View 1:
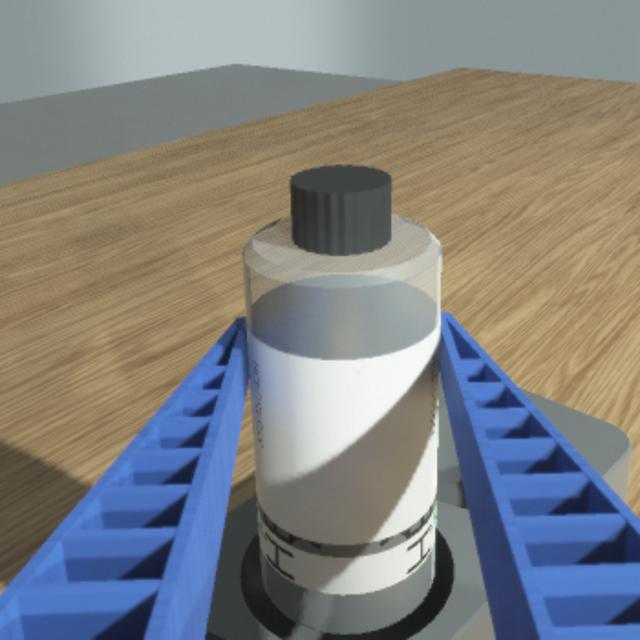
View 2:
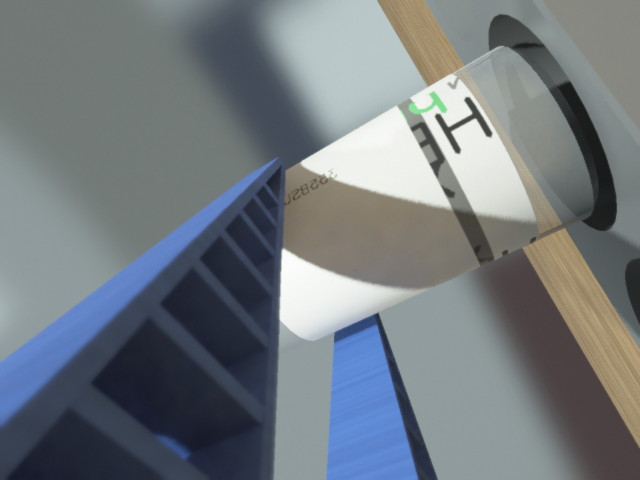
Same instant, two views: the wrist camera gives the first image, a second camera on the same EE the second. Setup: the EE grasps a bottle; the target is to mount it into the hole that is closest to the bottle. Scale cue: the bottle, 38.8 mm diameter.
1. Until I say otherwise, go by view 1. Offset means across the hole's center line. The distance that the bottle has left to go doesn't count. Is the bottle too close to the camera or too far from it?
Too close
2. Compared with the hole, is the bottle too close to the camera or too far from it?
Too close
